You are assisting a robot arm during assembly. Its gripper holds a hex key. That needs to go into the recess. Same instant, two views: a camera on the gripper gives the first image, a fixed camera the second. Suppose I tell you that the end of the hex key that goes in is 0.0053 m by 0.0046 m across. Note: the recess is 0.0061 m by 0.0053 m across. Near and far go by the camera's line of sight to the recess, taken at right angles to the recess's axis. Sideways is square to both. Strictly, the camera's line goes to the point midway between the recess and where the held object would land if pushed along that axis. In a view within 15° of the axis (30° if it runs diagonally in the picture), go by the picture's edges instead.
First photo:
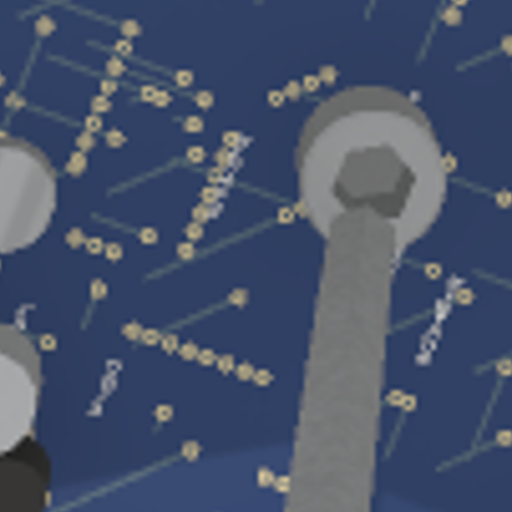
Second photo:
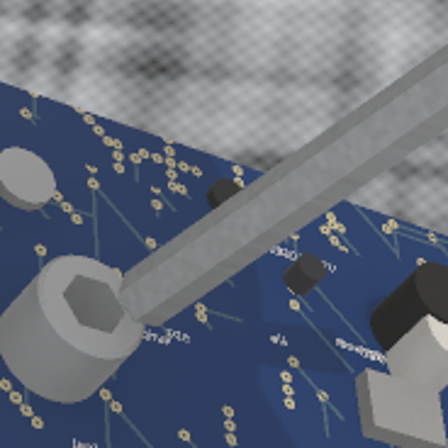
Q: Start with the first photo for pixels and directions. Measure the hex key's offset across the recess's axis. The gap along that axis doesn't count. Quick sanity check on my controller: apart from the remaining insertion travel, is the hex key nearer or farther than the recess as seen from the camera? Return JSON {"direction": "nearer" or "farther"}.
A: {"direction": "farther"}

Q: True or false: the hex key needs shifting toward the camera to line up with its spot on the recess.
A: True

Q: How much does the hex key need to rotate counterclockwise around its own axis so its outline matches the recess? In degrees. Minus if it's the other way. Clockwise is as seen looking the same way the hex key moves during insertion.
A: -12

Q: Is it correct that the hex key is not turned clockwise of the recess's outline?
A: Yes

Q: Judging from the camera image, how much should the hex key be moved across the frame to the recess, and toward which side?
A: 1.7 mm toward the right

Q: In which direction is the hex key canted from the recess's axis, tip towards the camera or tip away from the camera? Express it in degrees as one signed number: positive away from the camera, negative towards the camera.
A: -6
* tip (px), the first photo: [361, 238]
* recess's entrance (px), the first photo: [373, 184]
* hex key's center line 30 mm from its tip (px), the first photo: [333, 455]
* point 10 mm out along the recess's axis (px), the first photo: [383, 226]
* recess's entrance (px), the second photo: [94, 303]
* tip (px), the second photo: [138, 301]
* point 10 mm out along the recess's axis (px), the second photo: [155, 237]
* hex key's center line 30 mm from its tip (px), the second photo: [384, 129]
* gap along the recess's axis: 1.5 mm
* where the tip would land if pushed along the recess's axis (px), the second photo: [129, 311]
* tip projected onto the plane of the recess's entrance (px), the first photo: [359, 231]
